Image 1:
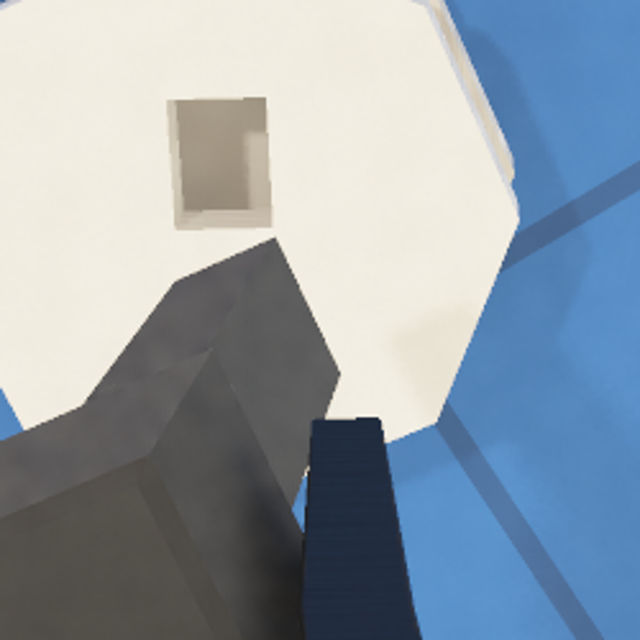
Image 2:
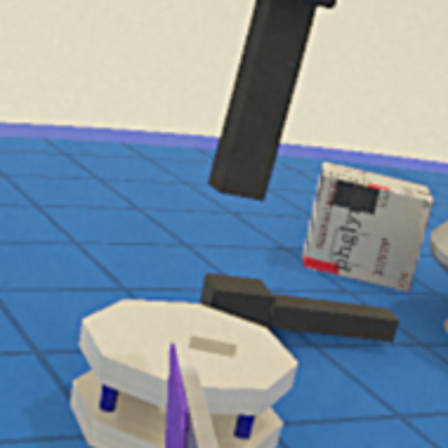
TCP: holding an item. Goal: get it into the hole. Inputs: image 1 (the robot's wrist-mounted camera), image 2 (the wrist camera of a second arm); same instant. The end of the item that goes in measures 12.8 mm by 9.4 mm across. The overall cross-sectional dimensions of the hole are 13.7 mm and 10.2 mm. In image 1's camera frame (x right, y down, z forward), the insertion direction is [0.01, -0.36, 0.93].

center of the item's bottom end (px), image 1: (258, 327)
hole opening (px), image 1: (220, 164)
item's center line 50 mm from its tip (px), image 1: (155, 517)
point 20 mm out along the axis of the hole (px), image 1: (199, 215)
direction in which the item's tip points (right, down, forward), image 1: [0.06, -0.30, 0.95]
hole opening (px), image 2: (213, 346)
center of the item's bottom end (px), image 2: (235, 192)
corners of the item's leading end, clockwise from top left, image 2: (207, 183), (250, 192), (264, 202), (219, 193)
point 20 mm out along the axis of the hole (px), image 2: (226, 281)
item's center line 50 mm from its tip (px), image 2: (285, 8)
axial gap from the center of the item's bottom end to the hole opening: 47 mm
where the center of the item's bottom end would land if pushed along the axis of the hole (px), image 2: (202, 354)
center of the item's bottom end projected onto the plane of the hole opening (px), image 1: (295, 188)
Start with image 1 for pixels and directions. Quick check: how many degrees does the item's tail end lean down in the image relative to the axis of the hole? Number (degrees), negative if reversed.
-4
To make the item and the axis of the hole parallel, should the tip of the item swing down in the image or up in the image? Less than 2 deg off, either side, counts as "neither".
up
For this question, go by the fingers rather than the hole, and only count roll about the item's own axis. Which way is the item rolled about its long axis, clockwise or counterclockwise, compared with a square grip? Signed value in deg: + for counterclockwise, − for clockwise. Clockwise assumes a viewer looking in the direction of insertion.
23
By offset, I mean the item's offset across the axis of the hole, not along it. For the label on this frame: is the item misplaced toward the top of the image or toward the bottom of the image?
Bottom
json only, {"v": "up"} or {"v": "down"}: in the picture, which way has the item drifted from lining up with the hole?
{"v": "down"}
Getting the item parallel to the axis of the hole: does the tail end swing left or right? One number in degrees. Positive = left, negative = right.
-3
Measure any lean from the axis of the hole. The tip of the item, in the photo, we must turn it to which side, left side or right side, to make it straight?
left
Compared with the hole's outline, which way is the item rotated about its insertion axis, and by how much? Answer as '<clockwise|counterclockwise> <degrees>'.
counterclockwise 23
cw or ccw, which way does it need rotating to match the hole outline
cw
